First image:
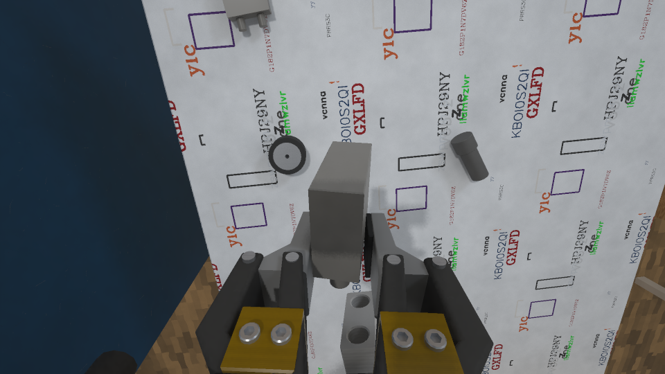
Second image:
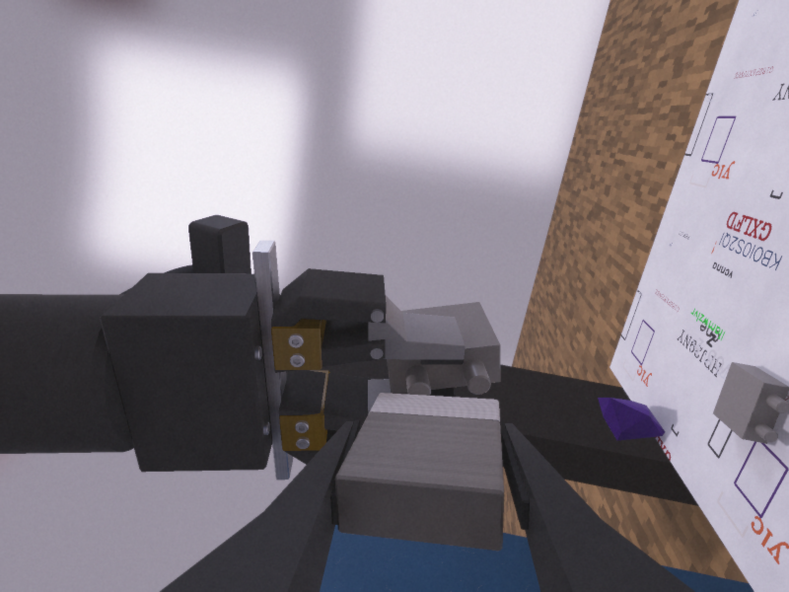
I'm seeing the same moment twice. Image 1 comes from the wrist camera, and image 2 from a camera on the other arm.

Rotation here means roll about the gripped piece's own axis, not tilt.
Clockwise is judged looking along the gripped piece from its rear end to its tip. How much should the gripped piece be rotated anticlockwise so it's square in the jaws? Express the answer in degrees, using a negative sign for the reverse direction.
+7
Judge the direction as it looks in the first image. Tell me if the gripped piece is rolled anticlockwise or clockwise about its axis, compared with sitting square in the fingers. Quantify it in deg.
clockwise, 7°
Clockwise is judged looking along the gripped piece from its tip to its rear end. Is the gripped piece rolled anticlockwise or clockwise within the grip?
anticlockwise
